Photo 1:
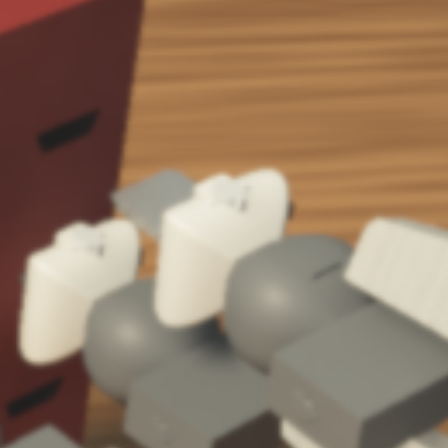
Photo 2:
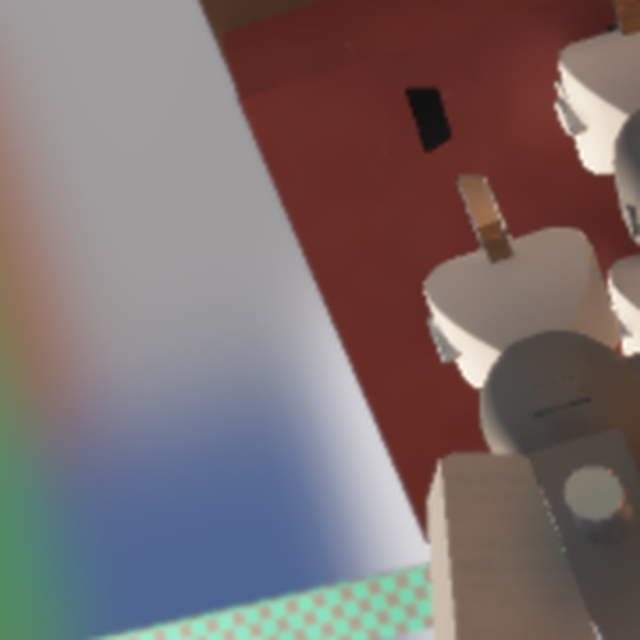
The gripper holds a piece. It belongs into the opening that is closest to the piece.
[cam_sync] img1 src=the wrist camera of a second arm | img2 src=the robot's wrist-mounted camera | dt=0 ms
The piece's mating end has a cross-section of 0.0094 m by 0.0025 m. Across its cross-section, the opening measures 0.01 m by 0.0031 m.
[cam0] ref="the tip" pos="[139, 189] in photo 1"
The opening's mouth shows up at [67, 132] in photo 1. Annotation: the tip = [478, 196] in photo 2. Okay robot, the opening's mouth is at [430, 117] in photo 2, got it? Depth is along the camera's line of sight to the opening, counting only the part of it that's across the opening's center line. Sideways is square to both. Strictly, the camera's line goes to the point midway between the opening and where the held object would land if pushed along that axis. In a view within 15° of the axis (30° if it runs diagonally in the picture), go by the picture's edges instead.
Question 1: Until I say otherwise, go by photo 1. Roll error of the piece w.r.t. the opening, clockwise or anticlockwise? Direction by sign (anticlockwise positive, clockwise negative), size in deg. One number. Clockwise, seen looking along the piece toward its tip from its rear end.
4
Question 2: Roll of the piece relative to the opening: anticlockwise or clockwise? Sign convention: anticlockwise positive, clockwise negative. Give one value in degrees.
4
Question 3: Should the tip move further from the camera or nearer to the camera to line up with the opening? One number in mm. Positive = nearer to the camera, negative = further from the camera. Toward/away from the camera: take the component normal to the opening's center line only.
1.0
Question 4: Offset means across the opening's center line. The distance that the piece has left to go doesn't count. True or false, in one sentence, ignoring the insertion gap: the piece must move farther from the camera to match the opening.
False, it must not move farther from the camera.
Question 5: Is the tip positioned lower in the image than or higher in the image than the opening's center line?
Lower
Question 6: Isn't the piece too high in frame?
No
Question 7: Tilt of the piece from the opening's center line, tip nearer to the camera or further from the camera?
Further
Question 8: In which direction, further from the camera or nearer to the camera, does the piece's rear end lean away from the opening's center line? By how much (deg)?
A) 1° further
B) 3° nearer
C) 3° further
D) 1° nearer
B
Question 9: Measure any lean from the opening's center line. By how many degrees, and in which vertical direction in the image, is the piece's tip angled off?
3° up
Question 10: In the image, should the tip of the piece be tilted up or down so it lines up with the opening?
down
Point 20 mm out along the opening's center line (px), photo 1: [200, 215]
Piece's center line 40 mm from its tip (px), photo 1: [418, 390]
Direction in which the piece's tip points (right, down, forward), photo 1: [-0.54, -0.45, 0.71]
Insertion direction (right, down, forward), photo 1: [-0.60, -0.43, 0.67]
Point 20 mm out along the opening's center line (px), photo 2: [489, 273]
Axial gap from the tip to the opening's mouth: 11.3 mm
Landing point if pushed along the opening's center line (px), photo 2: [445, 112]
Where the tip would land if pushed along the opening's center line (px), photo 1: [66, 143]
